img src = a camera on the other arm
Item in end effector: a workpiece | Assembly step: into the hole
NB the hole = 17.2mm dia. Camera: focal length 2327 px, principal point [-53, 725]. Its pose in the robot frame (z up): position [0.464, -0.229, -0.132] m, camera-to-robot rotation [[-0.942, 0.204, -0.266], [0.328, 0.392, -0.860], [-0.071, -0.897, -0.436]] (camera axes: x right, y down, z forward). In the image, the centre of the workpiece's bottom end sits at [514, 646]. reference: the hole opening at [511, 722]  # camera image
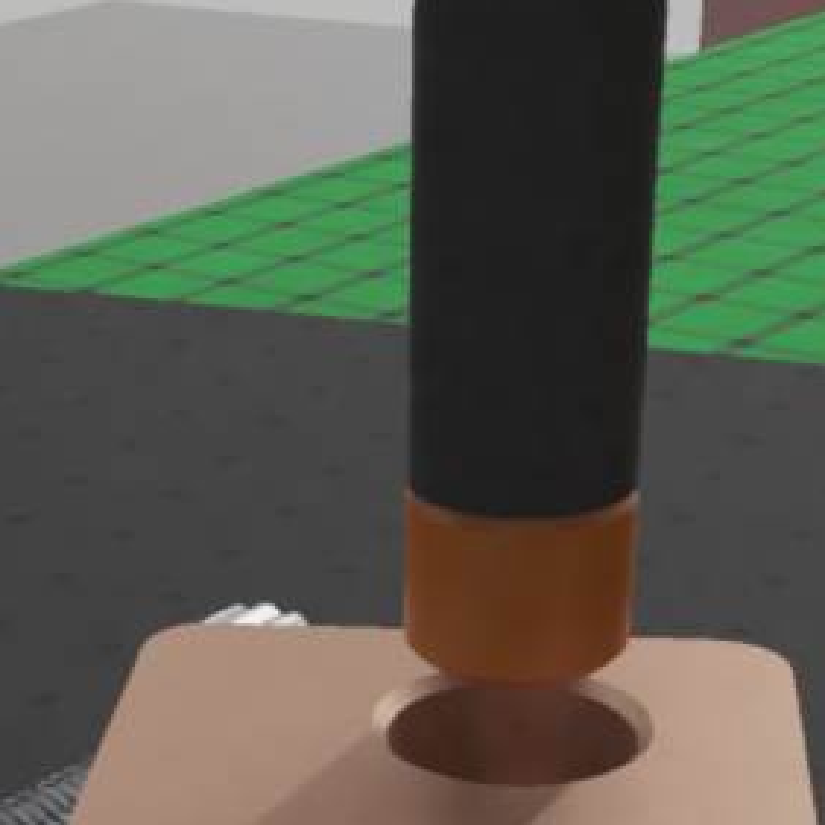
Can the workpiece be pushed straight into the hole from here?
Yes. It's lined up and straight, so push it straight in.

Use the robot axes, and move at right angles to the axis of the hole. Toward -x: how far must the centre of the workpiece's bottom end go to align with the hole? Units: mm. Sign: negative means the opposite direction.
0

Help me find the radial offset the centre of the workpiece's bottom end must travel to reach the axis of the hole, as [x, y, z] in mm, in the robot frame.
[0.3, 0.5, 0.0]
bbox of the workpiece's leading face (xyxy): [417, 609, 612, 687]
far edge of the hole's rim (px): [513, 671]
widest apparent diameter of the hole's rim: 251 px
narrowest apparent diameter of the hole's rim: 107 px
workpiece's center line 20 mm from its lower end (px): [525, 367]
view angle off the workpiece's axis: 65.8°
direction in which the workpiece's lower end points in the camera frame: [0.07, 0.90, 0.44]
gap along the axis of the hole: 6 mm
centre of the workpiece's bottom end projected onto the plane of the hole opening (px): [511, 719]
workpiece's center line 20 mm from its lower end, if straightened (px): [525, 367]
